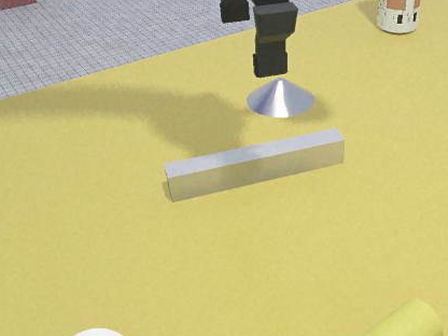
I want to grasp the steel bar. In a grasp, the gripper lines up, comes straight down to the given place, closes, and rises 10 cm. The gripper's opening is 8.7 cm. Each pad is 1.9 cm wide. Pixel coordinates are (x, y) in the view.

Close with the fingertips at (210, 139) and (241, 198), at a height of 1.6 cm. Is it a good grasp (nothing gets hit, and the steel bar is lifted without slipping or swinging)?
Yes.
